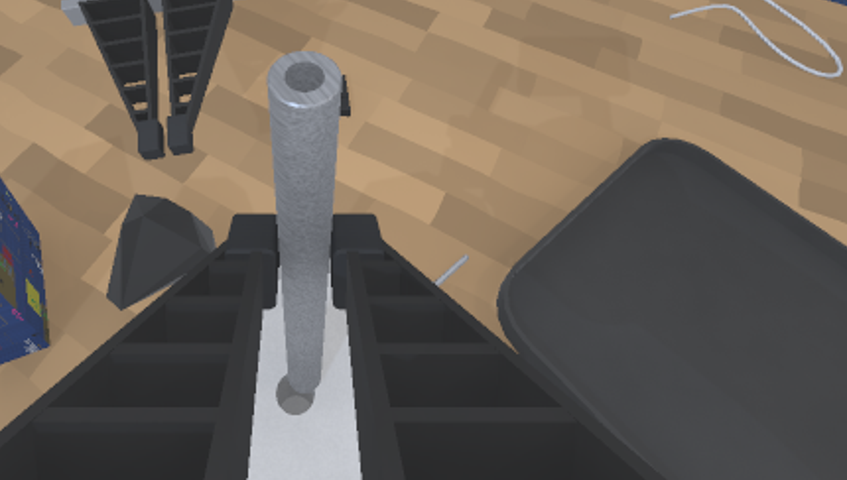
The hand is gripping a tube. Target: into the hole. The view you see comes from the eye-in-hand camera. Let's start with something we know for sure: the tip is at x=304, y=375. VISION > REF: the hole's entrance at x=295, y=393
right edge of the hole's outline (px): x=314, y=393
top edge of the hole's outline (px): x=295, y=371
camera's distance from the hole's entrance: 20.2 cm
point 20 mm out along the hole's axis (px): x=295, y=373
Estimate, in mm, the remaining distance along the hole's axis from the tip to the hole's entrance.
Unclear when looking along the axis: probably 0 to 14 mm. A side view would help.
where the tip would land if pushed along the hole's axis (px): x=304, y=378
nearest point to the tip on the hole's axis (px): x=295, y=390
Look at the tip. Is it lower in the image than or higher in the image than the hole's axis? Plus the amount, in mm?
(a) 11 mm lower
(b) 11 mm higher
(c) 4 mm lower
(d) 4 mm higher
d
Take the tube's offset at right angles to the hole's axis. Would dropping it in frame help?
Yes
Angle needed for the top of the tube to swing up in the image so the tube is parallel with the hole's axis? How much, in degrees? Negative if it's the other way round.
0
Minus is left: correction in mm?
-3 mm
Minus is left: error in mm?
3 mm
